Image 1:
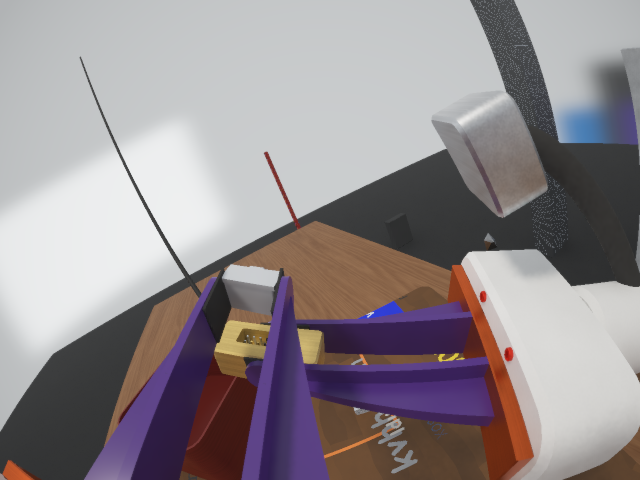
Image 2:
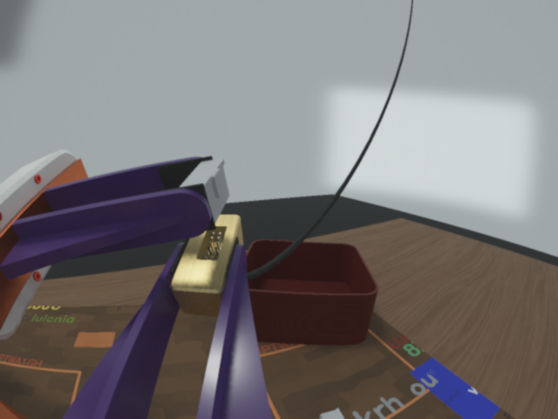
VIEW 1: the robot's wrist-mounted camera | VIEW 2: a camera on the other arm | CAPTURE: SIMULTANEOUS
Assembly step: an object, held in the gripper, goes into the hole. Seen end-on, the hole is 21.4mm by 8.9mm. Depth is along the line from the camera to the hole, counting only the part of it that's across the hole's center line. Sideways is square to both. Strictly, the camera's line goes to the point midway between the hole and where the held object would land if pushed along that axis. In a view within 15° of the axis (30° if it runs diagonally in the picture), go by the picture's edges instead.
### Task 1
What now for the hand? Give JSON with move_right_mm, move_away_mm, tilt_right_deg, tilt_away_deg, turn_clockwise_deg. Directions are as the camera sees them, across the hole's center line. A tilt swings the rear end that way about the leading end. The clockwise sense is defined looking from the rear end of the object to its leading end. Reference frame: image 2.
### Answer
{"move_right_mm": -2.5, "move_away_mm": 1.0, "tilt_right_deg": 5, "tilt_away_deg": -2, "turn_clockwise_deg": -6}

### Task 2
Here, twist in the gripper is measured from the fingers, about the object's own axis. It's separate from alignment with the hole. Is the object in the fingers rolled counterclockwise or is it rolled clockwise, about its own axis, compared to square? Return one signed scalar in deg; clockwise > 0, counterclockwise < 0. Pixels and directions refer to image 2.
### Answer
14
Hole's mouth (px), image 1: (261, 337)
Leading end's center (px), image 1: (258, 305)
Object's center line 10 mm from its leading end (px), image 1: (253, 286)
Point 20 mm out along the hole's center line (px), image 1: (253, 301)
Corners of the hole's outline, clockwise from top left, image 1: (242, 327), (288, 333), (283, 348), (235, 341)
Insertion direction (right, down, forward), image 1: [0.03, 0.90, 0.44]
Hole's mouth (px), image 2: (212, 241)
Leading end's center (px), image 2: (212, 210)
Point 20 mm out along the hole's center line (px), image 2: (203, 200)
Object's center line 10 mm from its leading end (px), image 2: (205, 186)
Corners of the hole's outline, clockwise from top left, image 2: (208, 225), (227, 226), (217, 260), (195, 259)
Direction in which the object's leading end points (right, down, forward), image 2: [0.09, 0.82, 0.56]
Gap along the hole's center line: 15.7 mm
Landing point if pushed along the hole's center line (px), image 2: (218, 242)
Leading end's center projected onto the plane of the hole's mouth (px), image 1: (263, 333)

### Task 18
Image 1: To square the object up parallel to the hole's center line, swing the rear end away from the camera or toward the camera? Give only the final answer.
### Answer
Away

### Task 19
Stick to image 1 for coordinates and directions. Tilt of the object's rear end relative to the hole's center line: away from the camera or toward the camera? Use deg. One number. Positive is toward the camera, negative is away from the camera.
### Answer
5

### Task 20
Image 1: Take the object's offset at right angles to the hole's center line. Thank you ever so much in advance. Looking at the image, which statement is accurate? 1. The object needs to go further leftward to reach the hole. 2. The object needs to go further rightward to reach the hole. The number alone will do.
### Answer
1

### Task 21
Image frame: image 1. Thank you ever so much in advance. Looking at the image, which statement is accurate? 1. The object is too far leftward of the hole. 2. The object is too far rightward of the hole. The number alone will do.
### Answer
2
